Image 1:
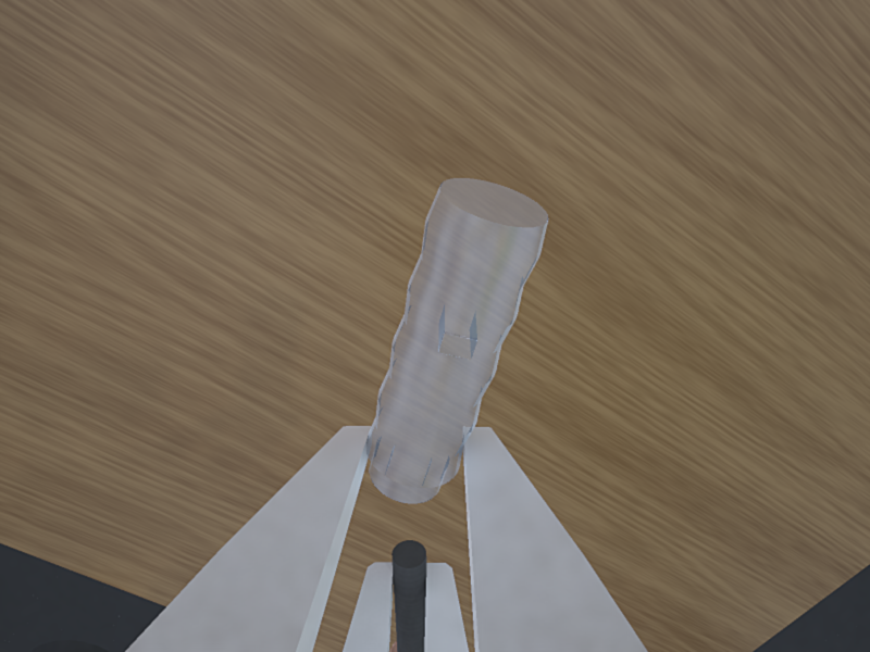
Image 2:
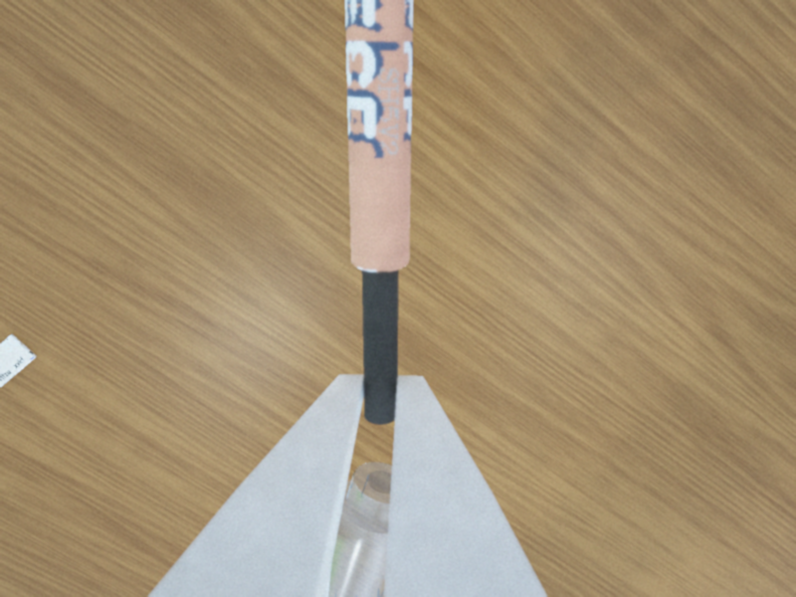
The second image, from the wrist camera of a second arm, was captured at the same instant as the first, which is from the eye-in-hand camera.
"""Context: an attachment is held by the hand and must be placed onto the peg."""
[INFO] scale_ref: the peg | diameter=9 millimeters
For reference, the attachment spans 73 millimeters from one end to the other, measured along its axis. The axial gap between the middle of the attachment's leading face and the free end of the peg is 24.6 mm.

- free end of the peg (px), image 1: [409, 553]
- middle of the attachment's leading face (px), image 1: [405, 476]
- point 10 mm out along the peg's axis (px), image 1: [408, 526]
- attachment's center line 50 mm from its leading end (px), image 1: [461, 303]
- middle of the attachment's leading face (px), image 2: [383, 481]
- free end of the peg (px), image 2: [380, 415]
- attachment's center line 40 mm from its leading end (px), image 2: [350, 580]
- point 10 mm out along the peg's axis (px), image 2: [380, 445]
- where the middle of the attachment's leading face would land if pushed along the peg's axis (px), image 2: [383, 409]
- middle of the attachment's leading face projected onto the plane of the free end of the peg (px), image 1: [407, 545]
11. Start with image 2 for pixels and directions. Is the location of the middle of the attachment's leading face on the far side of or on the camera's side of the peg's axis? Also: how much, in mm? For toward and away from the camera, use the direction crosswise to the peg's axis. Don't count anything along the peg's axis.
far side, 2.7 mm
